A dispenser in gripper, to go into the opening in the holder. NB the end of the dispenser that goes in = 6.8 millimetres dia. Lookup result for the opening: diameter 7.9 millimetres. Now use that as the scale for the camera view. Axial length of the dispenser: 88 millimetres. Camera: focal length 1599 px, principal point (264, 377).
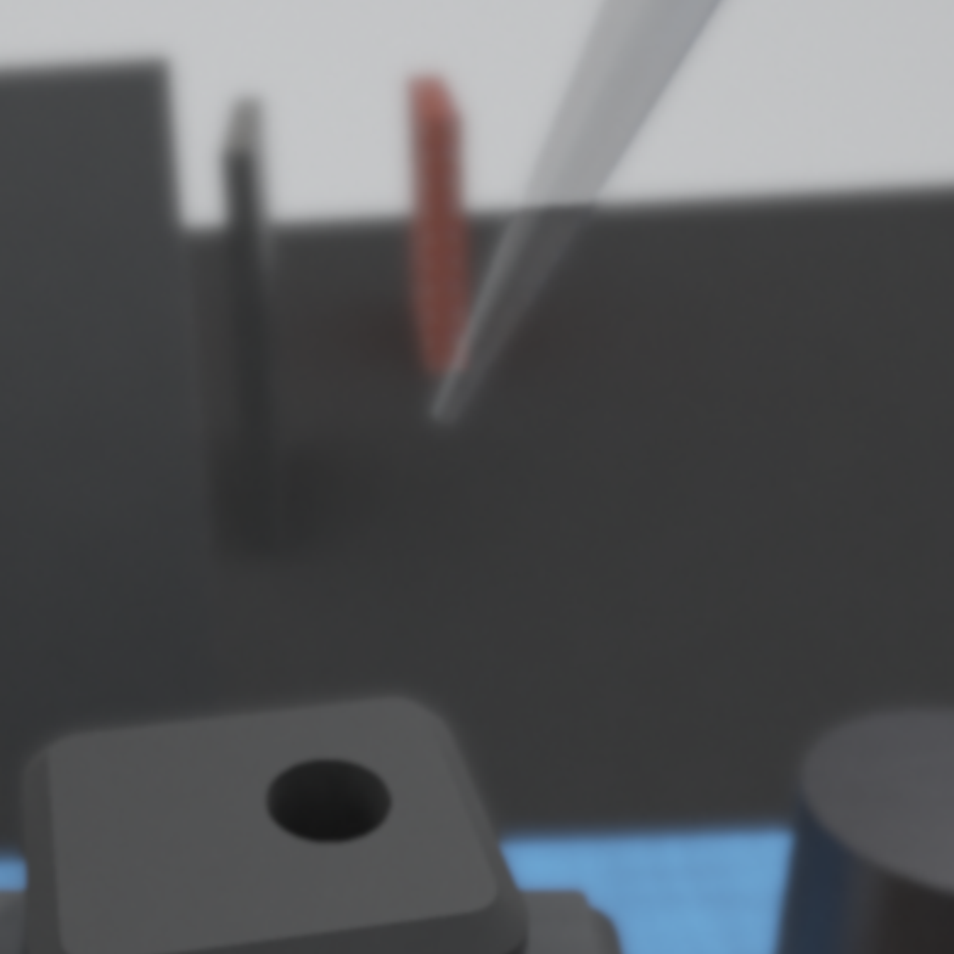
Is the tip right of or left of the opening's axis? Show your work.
Tip at (442, 418), opening at (328, 799)
Gap along the axis ≈ 28.2 mm
Pushed straight in, it lands at (427, 831)
Its miss has a component of 99.6 px right
Scale that way ≈ 16.3 px/mm
Offset = 99.6 / 16.3 = 6.1 mm
Final answer: Right
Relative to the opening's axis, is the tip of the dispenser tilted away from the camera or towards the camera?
Away
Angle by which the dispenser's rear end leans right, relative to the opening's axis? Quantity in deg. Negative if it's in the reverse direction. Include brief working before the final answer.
Tip at (442, 418)
20 mm back along its center line: (616, 81)
If it were straight, that would be at (456, 44)
The difference has a component of 159.9 px right
At about 21.32 px/mm, that's 159.9 / 21.32 = 7.5 mm
Its rear end leans asin(7.5 / 20) = 22° that way, so its tip points left
Final answer: 22
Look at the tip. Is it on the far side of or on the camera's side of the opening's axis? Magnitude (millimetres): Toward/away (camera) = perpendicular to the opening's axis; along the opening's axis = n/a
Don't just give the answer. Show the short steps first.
Tip at (442, 418), opening at (328, 799)
Gap along the axis ≈ 28.2 mm
Pushed straight in, it lands at (427, 831)
Its miss has a component of 27.8 px towards the camera
Scale that way ≈ 11.04 px/mm
Offset = 27.8 / 11.04 = 2.5 mm
Final answer: 2.5 mm to the camera's side
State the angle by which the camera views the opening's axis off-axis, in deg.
50
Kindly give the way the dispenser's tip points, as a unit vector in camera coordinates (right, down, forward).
[-0.36, 0.80, 0.48]
